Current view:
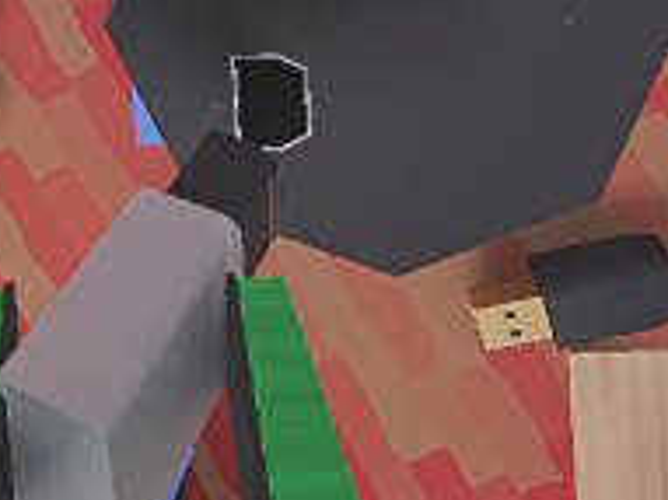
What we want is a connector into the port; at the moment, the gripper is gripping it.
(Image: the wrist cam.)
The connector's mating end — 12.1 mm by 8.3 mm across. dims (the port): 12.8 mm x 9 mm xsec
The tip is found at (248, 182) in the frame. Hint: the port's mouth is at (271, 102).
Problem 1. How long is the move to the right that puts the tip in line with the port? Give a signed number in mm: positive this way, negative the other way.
4

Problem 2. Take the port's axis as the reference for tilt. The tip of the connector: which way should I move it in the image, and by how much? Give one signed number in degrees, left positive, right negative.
27°

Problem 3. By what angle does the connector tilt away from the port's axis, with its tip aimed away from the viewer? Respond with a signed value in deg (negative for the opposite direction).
-8

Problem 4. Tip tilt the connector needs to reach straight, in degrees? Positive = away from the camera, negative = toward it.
+8°

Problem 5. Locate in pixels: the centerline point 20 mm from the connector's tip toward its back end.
(164, 311)

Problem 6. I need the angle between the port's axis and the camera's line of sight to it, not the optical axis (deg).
29

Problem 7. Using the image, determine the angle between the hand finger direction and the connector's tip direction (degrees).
33

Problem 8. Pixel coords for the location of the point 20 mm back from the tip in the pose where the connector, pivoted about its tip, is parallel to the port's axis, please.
(255, 304)

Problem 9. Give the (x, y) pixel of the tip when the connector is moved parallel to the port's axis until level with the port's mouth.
(243, 102)
